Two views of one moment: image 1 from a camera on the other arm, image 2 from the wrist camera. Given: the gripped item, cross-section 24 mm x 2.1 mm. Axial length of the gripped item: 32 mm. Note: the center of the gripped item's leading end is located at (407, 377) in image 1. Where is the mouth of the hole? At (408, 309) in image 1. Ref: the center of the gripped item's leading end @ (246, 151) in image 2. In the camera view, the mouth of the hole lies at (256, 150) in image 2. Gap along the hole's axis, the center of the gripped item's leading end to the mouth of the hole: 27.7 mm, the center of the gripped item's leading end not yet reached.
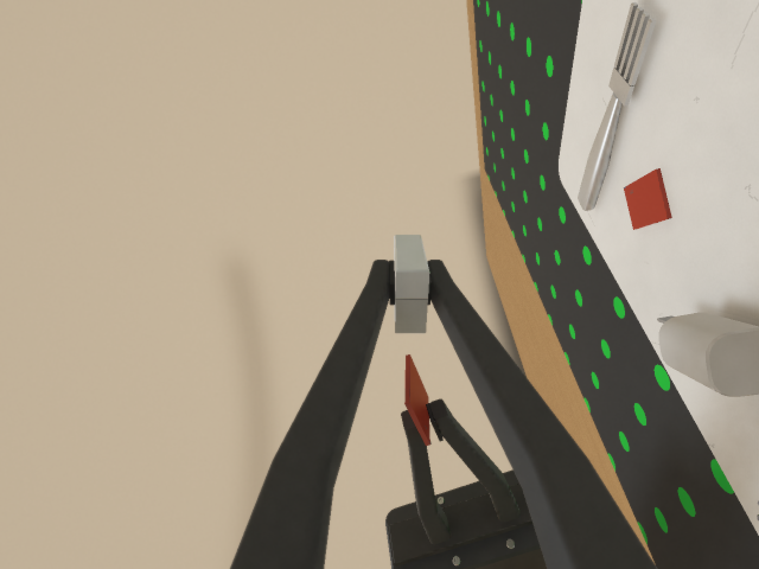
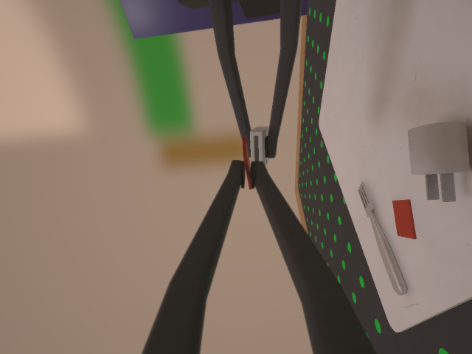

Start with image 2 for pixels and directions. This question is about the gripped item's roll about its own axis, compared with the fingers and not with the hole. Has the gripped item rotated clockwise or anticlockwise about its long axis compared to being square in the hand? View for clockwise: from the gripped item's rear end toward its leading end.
Anticlockwise
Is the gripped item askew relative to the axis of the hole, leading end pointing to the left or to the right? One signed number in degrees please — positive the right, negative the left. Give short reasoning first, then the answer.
Leading end at (246, 151)
30 mm back along its center line: (247, 171)
If it were straight, that would be at (231, 164)
The difference has a component of 15.0 px to the right
At about 1.55 px/mm, that's 15.0 / 1.55 = 9.7 mm
Its rear end leans asin(9.7 / 30) = 19° that way, so its leading end points to the left
Answer: -19
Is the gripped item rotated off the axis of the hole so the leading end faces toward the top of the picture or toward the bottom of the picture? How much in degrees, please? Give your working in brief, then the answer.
Leading end at (246, 151)
30 mm back along its center line: (247, 171)
If it were straight, that would be at (231, 164)
The difference has a component of 6.3 px toward the bottom of the picture
At about 1.52 px/mm, that's 6.3 / 1.52 = 4.1 mm
Its rear end leans asin(4.1 / 30) = 8° that way, so its leading end points toward the top of the picture
Answer: 8° up
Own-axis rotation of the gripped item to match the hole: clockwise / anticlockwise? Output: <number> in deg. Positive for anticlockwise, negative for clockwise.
-5
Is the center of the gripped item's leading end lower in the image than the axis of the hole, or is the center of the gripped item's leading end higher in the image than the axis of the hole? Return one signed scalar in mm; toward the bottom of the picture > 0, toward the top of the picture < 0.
-7.4
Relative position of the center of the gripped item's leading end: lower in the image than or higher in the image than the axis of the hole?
Higher
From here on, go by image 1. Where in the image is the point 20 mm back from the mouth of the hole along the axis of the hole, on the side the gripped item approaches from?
(406, 350)
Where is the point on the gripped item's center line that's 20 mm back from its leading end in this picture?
(420, 405)
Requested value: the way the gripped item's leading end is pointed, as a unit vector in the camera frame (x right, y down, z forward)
[-0.31, -0.76, -0.58]
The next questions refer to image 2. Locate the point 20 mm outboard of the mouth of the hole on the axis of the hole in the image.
(249, 157)
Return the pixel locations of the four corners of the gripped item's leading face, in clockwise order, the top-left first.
(242, 136), (245, 135), (250, 165), (247, 165)
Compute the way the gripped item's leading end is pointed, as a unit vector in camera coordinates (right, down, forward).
[0.00, -0.51, 0.86]
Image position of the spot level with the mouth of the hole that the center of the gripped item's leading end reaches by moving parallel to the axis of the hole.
(256, 142)
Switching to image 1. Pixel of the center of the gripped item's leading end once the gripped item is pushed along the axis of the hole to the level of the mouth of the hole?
(409, 319)
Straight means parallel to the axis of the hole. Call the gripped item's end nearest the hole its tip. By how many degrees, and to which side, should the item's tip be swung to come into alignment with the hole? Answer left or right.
18 degrees, right
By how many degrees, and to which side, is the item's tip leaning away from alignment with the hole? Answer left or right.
18 degrees, left
